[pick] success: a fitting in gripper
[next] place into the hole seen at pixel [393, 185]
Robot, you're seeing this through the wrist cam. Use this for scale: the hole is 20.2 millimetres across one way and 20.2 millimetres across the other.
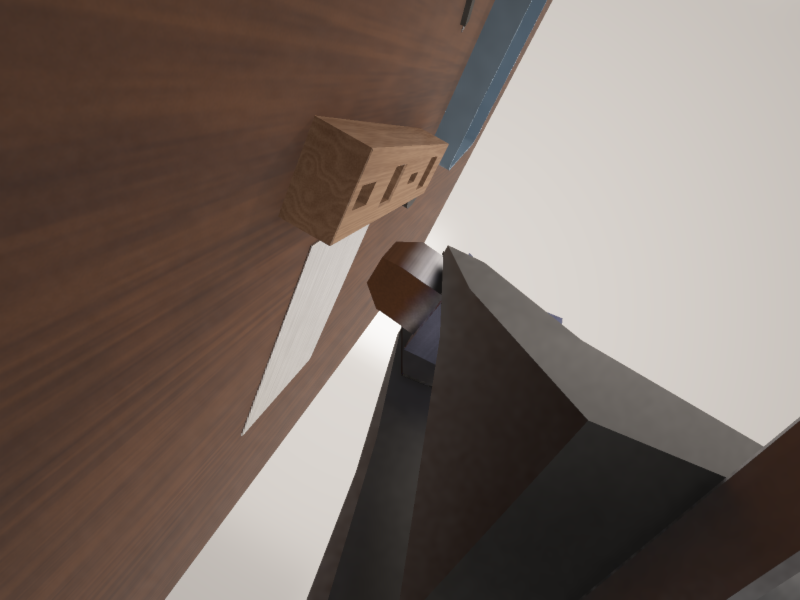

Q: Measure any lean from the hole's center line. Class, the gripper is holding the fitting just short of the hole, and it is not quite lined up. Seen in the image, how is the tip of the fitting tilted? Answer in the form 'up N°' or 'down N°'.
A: up 5°
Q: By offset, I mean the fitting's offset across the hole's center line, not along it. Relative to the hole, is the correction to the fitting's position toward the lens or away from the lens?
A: Away from the lens
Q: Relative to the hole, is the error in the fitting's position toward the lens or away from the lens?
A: Toward the lens
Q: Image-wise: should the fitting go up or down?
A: Up
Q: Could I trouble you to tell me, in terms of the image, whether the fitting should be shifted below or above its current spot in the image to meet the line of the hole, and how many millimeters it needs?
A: Above, 27.9 mm
